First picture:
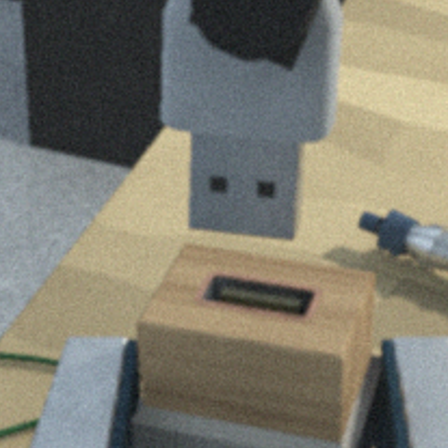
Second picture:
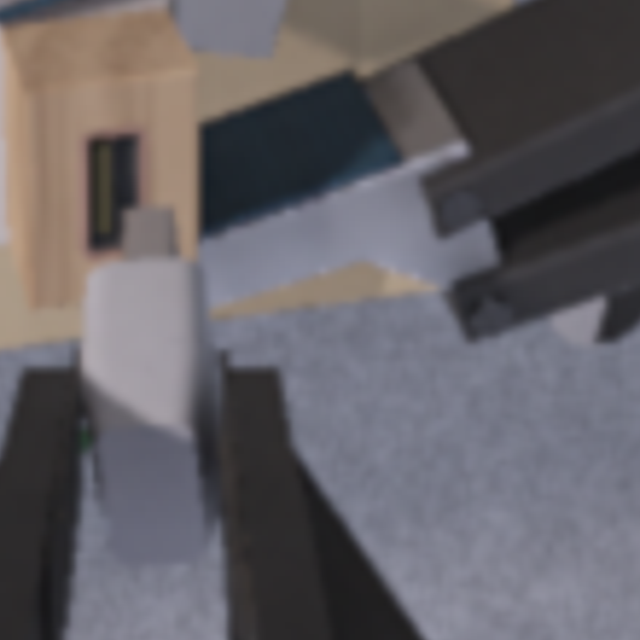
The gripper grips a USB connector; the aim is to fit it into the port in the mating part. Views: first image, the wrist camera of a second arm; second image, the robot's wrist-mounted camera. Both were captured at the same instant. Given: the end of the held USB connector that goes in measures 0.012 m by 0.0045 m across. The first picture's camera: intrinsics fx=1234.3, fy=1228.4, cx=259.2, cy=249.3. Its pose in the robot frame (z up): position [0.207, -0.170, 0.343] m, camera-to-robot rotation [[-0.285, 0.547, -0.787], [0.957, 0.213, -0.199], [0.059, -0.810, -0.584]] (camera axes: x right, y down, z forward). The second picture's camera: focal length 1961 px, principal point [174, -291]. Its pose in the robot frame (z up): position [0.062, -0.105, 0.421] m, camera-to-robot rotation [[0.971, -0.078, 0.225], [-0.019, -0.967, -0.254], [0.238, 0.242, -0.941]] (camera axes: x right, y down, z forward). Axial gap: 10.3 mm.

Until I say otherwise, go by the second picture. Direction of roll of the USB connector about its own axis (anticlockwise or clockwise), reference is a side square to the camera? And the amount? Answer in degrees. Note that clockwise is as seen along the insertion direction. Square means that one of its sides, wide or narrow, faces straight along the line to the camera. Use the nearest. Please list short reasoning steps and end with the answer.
Across its leading end, its midline runs from [131, 263] to [180, 259]
Square to the camera, that would run from [131, 261] to [180, 262]
So it's rolled about 7° anticlockwise
Final answer: anticlockwise, 7°
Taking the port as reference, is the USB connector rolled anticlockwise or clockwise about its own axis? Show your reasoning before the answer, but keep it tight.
Across its leading end, its midline runs from [131, 263] to [180, 259]
Matched to the port, that would run from [131, 261] to [180, 261]
So it's rolled about 6° anticlockwise
Final answer: anticlockwise
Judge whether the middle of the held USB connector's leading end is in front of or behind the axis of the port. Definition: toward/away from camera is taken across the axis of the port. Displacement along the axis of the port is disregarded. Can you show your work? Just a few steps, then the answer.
The second picture: leading end at [155, 261], port at [114, 193]
The first picture: leading end at [244, 229], port at [258, 295]
Let g be the gap along the axis, d the offset away from the second picture's camera, and s the offset to the right in the second picture
s ≈ 1.1 mm
In the second picture it looks 7.1 mm out along the axis: 0.57 g + 0.82 d = 7.1
In the first picture it looks 7.5 mm out along the axis: 0.8 g - 0.01 d - 0.61 s = 7.5
Solving: g = 10.2 mm, d = 1.5 mm
Final answer: behind
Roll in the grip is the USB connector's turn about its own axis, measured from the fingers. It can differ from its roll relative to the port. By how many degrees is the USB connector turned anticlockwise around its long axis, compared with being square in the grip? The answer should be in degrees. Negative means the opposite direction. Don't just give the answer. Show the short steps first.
Across its leading end, its midline runs from [131, 263] to [180, 259]
Square in the fingers, that would run from [131, 261] to [180, 261]
So it's rolled about 6° anticlockwise
Final answer: 6
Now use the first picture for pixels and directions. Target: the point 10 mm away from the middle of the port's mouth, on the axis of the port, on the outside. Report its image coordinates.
[256, 225]
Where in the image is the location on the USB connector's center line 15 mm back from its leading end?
[250, 98]
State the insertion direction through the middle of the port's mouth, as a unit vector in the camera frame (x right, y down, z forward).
[0.02, 0.82, 0.58]
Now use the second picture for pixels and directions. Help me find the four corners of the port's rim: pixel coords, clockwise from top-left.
[86, 138], [140, 131], [141, 246], [88, 254]
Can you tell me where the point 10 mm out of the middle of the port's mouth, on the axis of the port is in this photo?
[138, 252]
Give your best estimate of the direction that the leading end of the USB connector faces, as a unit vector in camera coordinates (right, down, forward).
[0.00, -0.33, 0.94]
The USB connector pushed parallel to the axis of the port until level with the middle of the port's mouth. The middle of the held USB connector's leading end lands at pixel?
[130, 200]
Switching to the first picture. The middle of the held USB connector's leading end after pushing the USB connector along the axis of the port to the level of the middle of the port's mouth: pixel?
[246, 302]
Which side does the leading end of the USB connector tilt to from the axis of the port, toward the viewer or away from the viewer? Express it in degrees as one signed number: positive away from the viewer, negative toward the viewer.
-14
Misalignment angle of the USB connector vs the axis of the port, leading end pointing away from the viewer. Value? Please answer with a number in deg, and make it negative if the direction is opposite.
-14
